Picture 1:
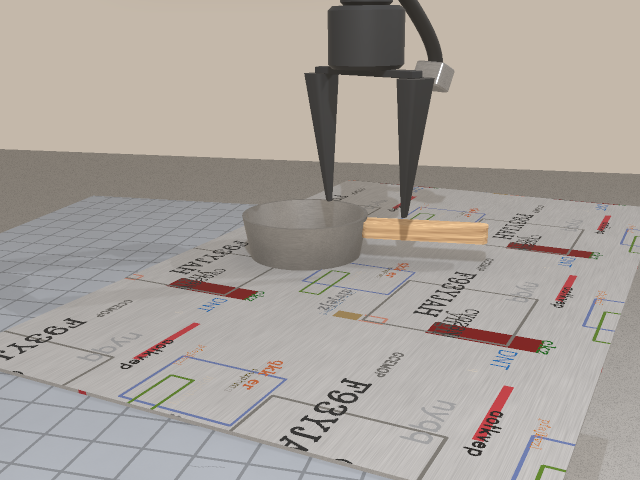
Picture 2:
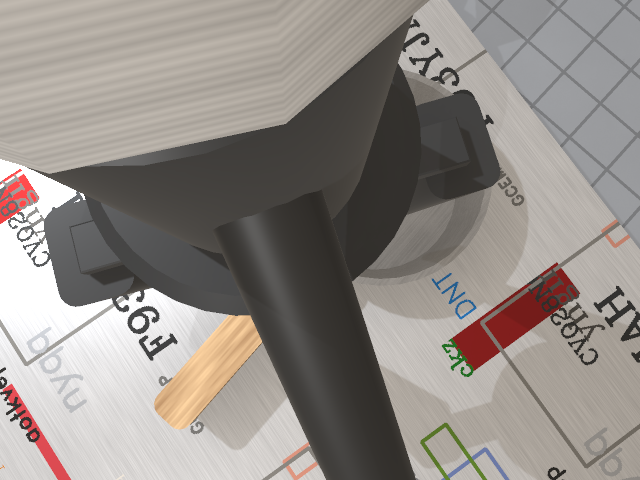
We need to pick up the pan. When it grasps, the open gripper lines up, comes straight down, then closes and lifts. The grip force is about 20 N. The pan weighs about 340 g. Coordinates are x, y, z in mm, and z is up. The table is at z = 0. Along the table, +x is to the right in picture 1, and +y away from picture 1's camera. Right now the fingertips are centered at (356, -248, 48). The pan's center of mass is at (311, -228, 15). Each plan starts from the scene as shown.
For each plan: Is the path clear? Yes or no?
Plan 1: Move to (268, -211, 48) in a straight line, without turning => Yes
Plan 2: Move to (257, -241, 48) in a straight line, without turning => Yes
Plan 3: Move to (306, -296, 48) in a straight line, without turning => Yes
